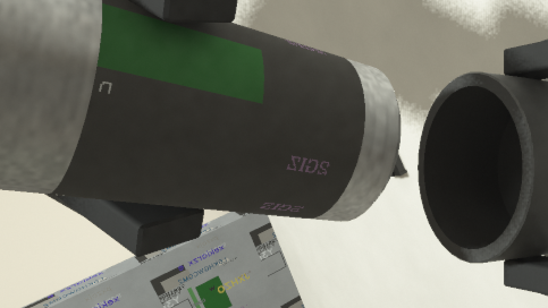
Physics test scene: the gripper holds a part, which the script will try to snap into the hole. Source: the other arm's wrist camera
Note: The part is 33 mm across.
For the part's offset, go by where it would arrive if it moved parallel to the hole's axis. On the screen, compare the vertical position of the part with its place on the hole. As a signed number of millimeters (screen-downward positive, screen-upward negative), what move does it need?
+5 mm
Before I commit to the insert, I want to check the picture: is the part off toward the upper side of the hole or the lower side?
It's off toward the upper side in the picture.
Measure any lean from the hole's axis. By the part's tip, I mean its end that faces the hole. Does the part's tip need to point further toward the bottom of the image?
No
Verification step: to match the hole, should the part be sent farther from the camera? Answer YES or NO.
NO
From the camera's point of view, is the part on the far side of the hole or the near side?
The far side
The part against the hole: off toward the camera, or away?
away
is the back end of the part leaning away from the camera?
no
